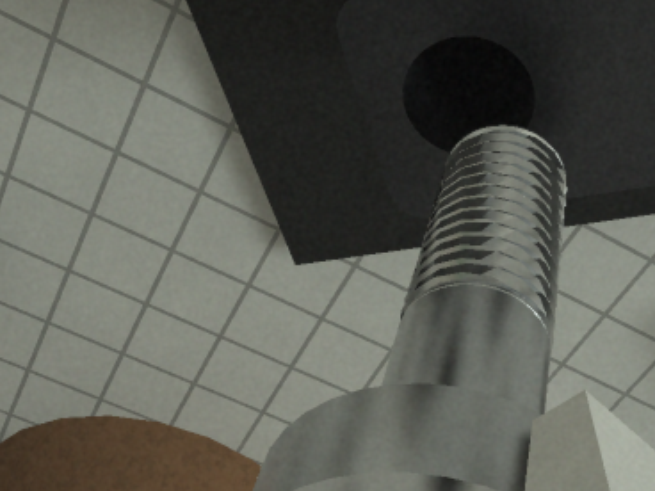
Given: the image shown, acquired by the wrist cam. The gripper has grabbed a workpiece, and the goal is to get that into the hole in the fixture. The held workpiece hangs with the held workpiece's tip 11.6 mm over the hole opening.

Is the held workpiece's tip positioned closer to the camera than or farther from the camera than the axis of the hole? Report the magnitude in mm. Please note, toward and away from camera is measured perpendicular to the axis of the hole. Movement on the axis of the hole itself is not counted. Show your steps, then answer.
Tip at (505, 177), hole at (468, 98)
Gap along the axis ≈ 11.6 mm
Pushed straight in, it lands at (509, 140)
Its miss has a component of 36.4 px farther from the camera
Scale that way ≈ 5.39 px/mm
Offset = 36.4 / 5.39 = 6.8 mm
=> farther, 6.8 mm

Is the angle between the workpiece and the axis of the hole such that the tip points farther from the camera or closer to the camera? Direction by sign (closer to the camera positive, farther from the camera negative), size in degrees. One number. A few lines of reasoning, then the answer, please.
Tip at (505, 177)
50 mm back along its center line: (465, 387)
If it were straight, that would be at (486, 397)
The difference has a component of 7.8 px closer to the camera
At about 6.04 px/mm, that's 7.8 / 6.04 = 1.3 mm
Its rear end leans asin(1.3 / 50) = 1° that way, so its tip points farther from the camera
=> -1

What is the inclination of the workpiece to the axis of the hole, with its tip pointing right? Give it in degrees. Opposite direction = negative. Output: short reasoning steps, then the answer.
Tip at (505, 177)
50 mm back along its center line: (465, 387)
If it were straight, that would be at (486, 397)
The difference has a component of 21.3 px left
At about 8.35 px/mm, that's 21.3 / 8.35 = 2.6 mm
Its rear end leans asin(2.6 / 50) = 3° that way, so its tip points right
=> +3
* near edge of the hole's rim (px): (475, 36)
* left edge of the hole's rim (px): (402, 89)
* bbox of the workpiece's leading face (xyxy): [449, 125, 562, 225]
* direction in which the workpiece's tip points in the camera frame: [0.08, -0.60, 0.80]
